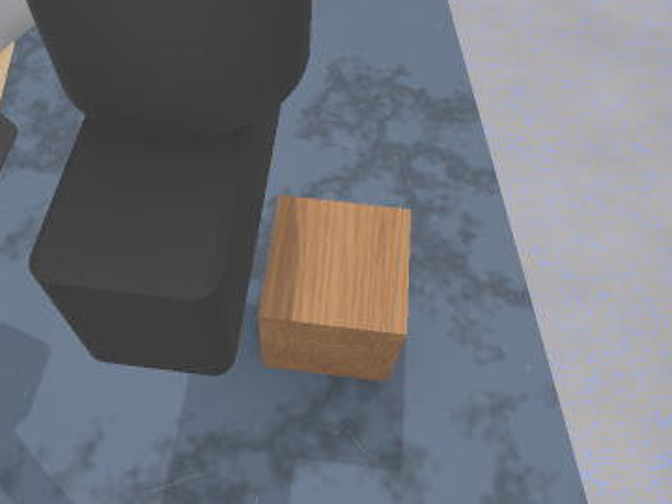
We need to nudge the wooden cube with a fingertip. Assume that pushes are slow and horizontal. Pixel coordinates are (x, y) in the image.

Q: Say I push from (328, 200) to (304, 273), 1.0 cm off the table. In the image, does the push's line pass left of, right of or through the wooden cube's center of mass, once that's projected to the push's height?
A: Left of it

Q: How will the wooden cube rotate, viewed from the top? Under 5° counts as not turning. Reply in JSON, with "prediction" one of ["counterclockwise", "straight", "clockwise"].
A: {"prediction": "counterclockwise"}
